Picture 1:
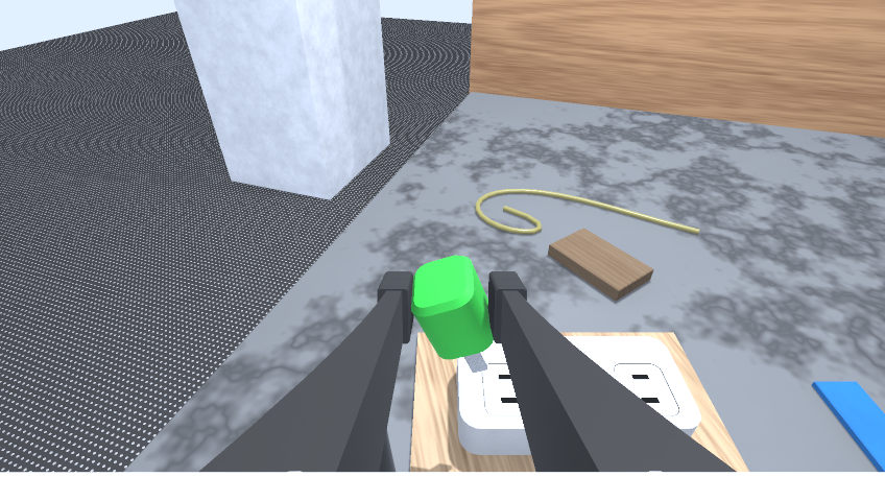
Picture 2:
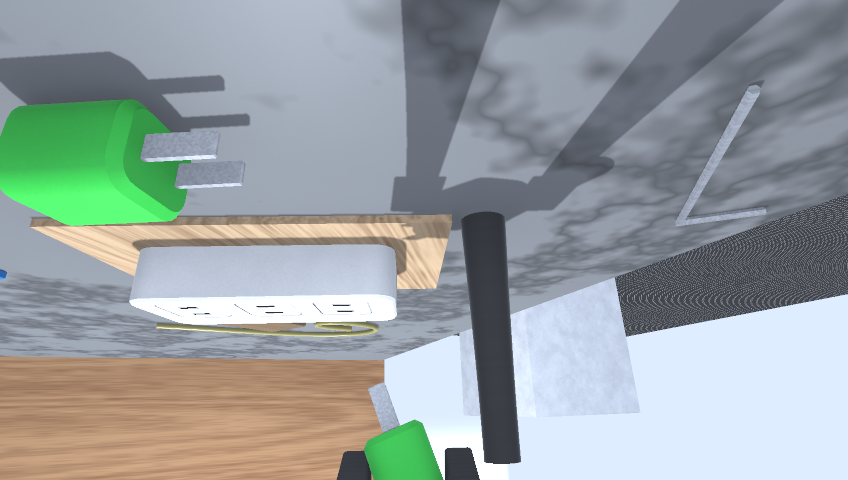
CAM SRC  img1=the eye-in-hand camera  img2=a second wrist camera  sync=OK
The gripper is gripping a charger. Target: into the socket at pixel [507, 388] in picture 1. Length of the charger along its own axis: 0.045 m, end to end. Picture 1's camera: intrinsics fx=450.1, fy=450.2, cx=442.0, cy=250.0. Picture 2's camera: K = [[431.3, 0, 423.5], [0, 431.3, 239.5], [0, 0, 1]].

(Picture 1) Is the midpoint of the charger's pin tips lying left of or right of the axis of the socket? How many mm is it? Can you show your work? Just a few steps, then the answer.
Leading end at (479, 357), socket at (507, 388)
Gap along the axis ≈ 33.3 mm
Pushed straight in, it lands at (475, 405)
Its miss has a component of 30.2 px left
Scale that way ≈ 2.21 px/mm
Offset = 30.2 / 2.21 = 13.7 mm
Answer: 13.7 mm left
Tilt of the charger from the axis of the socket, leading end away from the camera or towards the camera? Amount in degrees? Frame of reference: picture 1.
5 deg away
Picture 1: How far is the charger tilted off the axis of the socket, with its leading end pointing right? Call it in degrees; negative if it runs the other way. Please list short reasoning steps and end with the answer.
Leading end at (479, 357)
30 mm back along its center line: (454, 309)
If it were straight, that would be at (483, 303)
The difference has a component of 28.2 px left
At about 2.74 px/mm, that's 28.2 / 2.74 = 10.3 mm
Its back end leans asin(10.3 / 30) = 20° that way, so its leading end points right
Answer: 20
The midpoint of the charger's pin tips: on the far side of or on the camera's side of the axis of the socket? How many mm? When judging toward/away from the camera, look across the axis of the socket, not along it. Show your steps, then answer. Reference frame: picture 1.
Picture 1: leading end at (479, 357), socket at (507, 388)
Picture 2: leading end at (376, 386), socket at (343, 308)
Let g be the gap along the axis, d the offset away from picture 1's camera, and s the offset to the right in picture 1
s ≈ -13.7 mm
In picture 1 it looks 9.7 mm out along the axis: 0.59 g + 0.8 d + 0.04 s = 9.7
In picture 2 it looks 30.2 mm out along the axis: 0.98 g + 0.21 d - 0.01 s = 30.2
Solving: g = 33.2 mm, d = -11.7 mm
Answer: 11.7 mm to the camera's side
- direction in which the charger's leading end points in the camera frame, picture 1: [0.35, 0.73, 0.59]
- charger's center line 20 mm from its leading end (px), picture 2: (394, 437)
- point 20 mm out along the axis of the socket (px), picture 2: (341, 354)
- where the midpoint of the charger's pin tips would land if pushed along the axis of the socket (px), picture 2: (377, 302)
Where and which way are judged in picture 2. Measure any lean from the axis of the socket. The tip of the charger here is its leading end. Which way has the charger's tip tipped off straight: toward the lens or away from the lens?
Away from the lens, by 4°.
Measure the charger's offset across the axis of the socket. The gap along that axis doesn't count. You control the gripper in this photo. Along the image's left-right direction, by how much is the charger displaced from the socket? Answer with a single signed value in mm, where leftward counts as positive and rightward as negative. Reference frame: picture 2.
-14.5 mm
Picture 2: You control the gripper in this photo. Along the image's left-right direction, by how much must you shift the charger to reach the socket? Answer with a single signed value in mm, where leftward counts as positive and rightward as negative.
+14.5 mm
